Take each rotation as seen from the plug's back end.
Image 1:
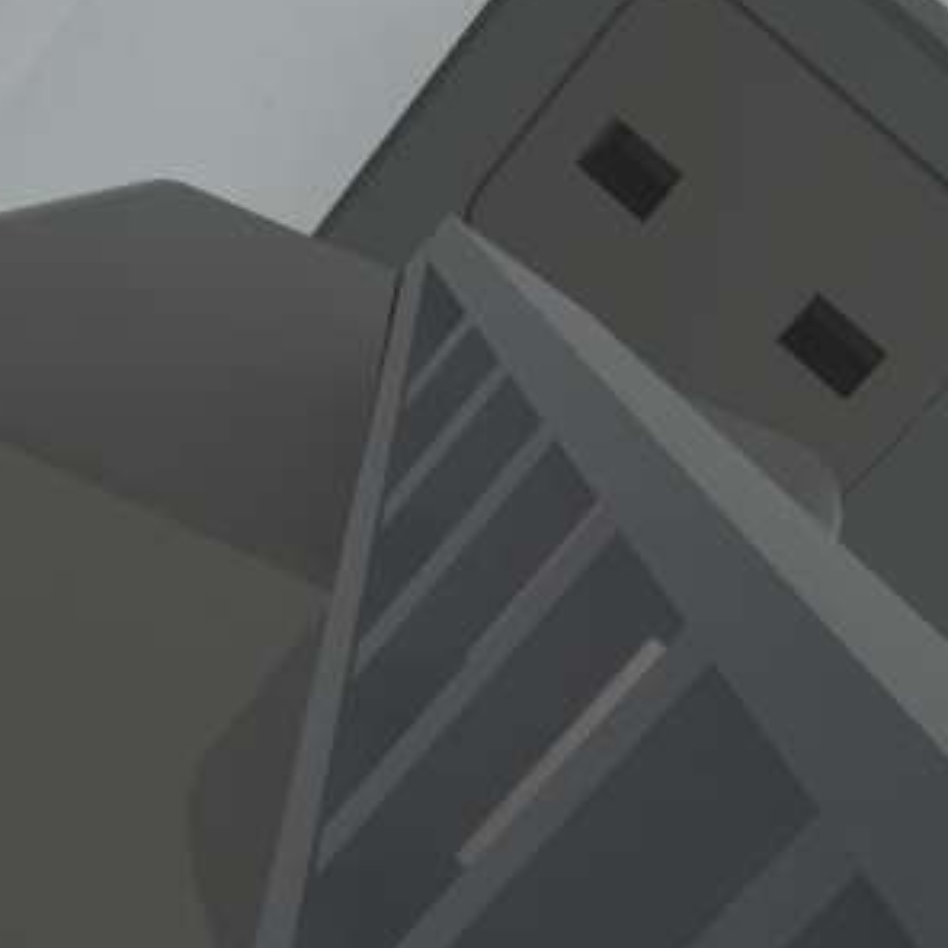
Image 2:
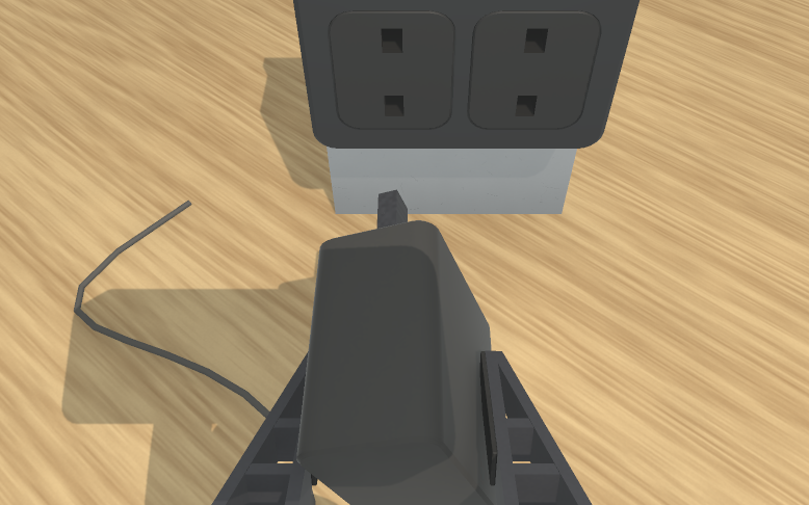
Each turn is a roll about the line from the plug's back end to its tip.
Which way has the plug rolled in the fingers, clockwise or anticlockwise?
anticlockwise
